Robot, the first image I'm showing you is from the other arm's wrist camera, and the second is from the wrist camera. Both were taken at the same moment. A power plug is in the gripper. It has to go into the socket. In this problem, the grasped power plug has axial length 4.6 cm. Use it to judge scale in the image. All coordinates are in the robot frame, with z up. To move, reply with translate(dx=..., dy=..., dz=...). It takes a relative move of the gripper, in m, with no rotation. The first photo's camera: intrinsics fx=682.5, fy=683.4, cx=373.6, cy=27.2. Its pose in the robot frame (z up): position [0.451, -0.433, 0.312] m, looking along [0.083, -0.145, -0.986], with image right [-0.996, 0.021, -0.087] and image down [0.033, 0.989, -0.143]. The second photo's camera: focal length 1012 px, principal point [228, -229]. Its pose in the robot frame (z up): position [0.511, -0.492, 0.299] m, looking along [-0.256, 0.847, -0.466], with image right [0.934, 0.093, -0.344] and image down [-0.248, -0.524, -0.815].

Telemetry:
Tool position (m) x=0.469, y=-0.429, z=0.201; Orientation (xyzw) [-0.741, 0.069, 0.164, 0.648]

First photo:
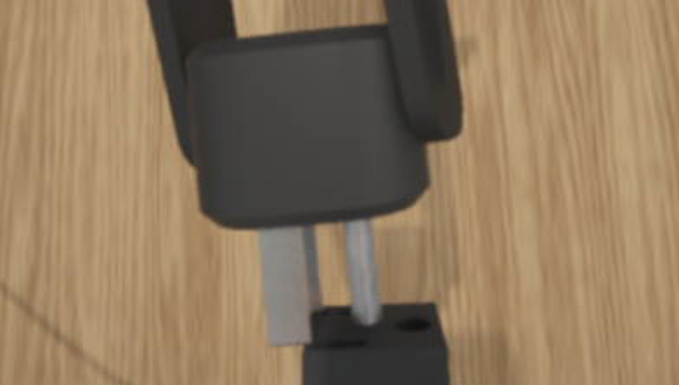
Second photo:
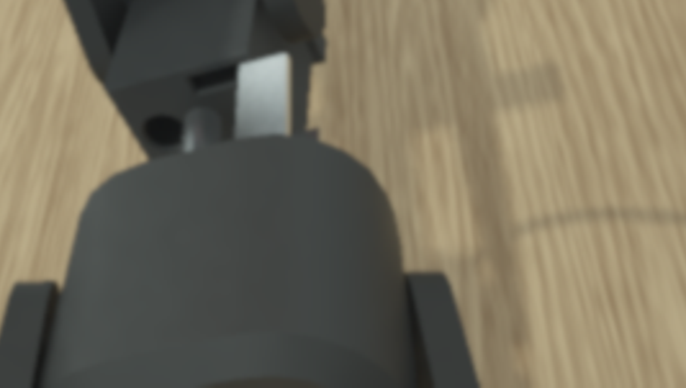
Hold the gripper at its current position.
translate(dx=0.000, dy=0.000, dz=0.000)
